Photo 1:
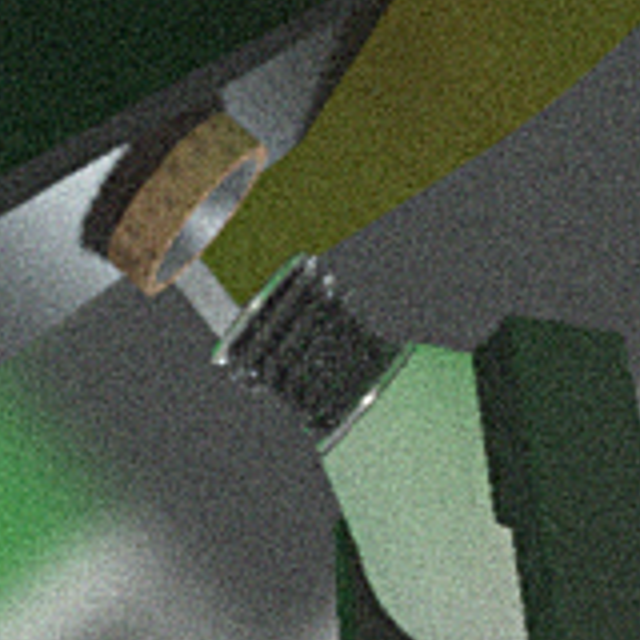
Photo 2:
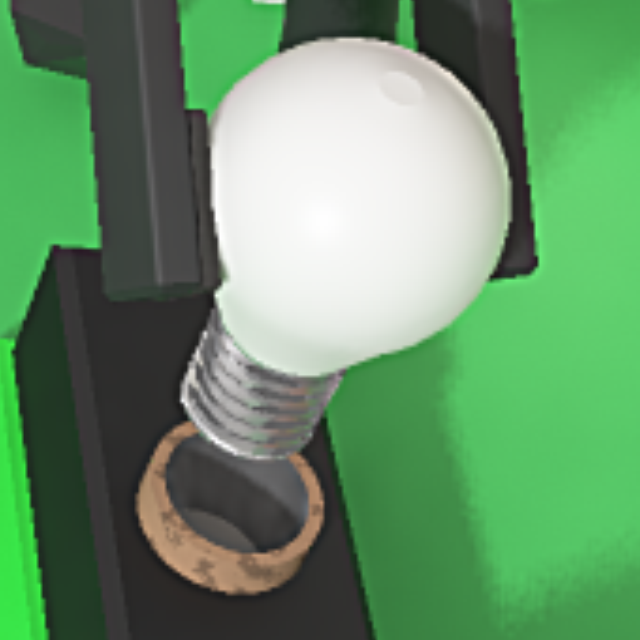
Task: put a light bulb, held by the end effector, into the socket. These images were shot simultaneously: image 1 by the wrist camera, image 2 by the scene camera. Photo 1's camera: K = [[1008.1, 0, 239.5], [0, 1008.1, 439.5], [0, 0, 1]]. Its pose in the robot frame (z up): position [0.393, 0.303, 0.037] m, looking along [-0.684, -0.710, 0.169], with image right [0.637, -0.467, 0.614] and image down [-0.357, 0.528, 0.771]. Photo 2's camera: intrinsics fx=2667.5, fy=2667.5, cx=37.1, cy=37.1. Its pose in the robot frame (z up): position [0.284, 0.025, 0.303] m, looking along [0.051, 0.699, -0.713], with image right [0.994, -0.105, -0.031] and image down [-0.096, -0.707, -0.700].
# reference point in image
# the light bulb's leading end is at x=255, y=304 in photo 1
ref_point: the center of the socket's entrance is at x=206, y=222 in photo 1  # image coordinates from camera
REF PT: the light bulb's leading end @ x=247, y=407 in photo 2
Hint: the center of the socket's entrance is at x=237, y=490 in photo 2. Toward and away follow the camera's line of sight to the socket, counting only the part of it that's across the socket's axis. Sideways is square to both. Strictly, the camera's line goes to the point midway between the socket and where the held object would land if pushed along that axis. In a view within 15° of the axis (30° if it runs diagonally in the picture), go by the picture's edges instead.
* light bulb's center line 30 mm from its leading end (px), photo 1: x=458, y=475
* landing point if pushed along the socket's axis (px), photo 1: x=183, y=244
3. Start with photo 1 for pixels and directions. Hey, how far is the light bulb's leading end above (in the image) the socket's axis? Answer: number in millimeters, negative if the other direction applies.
-3.6
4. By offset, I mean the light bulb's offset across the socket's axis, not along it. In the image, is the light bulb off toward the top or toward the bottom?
Bottom
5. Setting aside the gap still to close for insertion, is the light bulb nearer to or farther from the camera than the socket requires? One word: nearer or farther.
nearer
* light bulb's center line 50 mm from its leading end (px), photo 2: x=385, y=121
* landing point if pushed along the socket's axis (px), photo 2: x=221, y=460
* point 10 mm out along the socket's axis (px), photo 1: x=272, y=277
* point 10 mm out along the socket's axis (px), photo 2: x=261, y=440
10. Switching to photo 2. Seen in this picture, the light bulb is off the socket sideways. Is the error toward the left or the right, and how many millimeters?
Toward the left, 3.3 mm
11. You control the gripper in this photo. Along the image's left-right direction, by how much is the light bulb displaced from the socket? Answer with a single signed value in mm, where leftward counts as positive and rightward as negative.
+3.3 mm
